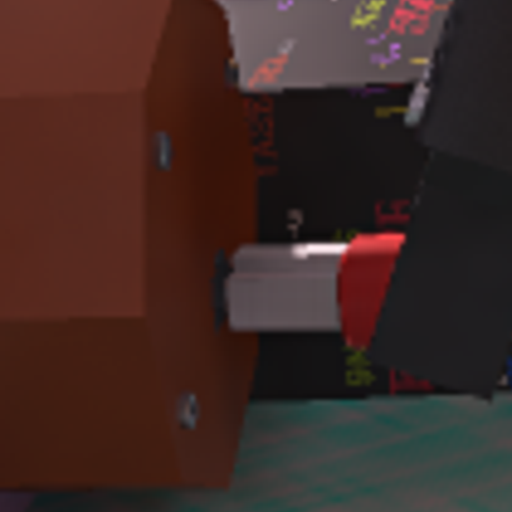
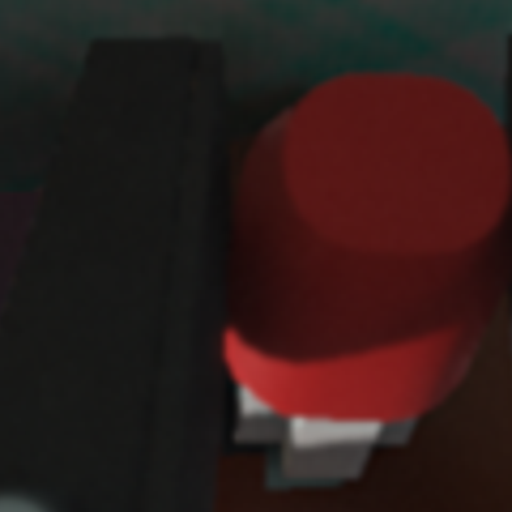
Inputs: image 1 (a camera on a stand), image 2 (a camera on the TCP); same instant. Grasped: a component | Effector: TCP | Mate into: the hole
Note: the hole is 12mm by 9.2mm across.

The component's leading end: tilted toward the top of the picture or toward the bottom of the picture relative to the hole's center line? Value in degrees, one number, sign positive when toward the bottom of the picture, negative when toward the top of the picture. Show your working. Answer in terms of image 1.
Leading end at [239, 292]
10 mm back along its center line: [314, 291]
If it were straight, that would be at [316, 290]
The difference has a component of 1.2 px toward the bottom of the picture
At about 7.89 px/mm, that's 1.2 / 7.89 = 0.2 mm
Its back end leans asin(0.2 / 10) = 1° that way, so its leading end points toward the top of the picture
Answer: -1
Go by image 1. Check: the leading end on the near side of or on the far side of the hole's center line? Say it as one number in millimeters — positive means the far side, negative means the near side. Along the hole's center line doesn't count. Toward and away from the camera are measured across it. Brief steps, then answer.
Image 1: leading end at [239, 292], hole at [222, 293]
Image 2: leading end at [320, 392], hole at [304, 399]
Let g be the gap along the axis, d the offset away from image 1's camera, and s the offset downward in image 1
s ≈ -0.1 mm
In image 1 it looks 2.2 mm out along the axis: 0.98 g + 0.21 d = 2.2
In image 2 it looks 1.1 mm across the axis (right is positive): -0.97 d + 0.25 s = 1.1
Solving: g = 2.5 mm, d = -1.2 mm
Answer: -1.2
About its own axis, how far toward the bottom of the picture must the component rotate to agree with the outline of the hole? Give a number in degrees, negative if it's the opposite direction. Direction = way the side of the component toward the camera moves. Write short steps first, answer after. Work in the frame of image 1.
Across its leading end, its midline runs from [236, 259] to [242, 325]
Matched to the hole, that would run from [236, 259] to [243, 325]
So it's rolled about 2° toward the top of the picture
Answer: 2
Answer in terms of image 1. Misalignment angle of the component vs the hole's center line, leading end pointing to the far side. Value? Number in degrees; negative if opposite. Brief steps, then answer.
If it were straight, the component would be seen about 78° from end-on
It's seen about 73° from end-on
Its back end leans 78 - 73 = 5° to the near side, so its leading end points to the far side
Answer: 5
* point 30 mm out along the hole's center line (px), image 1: [454, 286]
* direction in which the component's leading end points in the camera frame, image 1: [-0.95, 0.04, 0.30]
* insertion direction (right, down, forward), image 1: [-0.98, 0.05, 0.21]
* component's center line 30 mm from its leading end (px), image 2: [378, 217]
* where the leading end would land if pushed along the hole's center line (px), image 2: [319, 405]
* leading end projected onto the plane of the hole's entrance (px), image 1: [220, 293]
